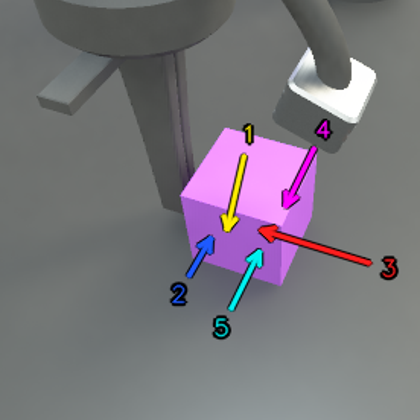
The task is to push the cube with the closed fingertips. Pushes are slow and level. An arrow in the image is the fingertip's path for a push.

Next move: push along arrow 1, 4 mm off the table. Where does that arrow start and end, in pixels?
From [244, 156] to [227, 229]

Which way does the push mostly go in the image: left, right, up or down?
down

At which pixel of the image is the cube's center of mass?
[253, 206]

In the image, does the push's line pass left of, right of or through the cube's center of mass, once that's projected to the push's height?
Left of it

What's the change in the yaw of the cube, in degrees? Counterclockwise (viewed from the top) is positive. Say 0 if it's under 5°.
30
